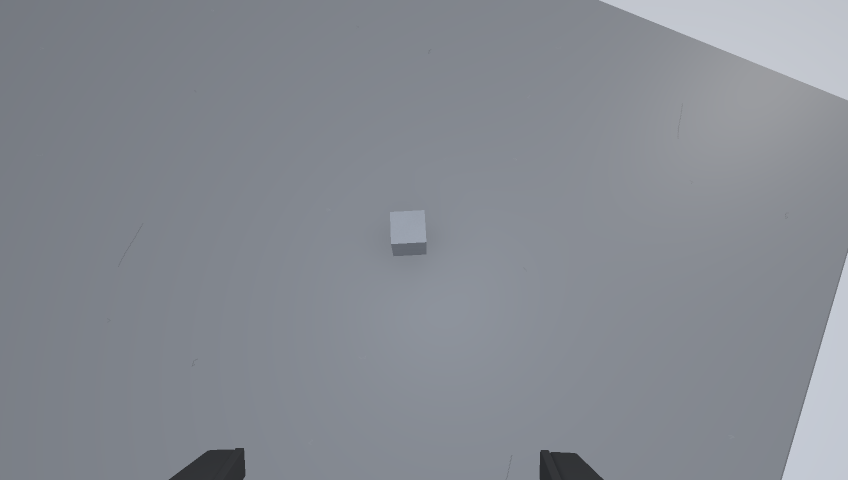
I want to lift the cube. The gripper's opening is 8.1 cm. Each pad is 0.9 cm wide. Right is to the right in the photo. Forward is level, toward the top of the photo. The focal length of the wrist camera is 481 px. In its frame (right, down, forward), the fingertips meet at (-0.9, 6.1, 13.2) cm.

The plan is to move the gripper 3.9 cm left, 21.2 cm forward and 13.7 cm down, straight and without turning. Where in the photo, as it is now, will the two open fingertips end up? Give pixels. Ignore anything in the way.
(299, 120) and (414, 120)

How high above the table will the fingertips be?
1.0 cm

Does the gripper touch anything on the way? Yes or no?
No
